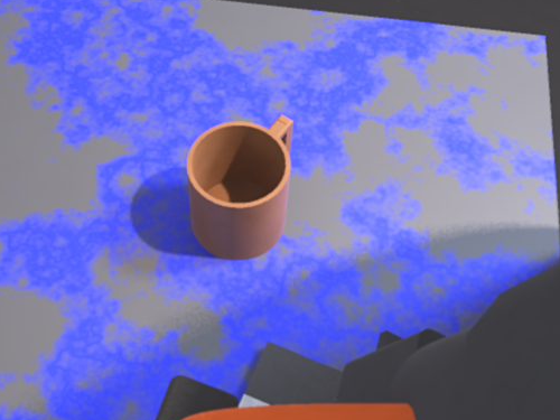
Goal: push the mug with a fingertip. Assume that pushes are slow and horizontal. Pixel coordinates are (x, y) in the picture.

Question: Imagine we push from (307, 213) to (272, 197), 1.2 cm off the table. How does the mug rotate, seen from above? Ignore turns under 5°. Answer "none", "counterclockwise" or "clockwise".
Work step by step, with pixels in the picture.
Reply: In the picture, it goes mostly left.
The center of mass is at (242, 191). Projected to the push's height, it's at (242, 206).
The push's line passes above the center of mass.
Pushing left, above the center of mass, turns it counterclockwise.
Answer: counterclockwise
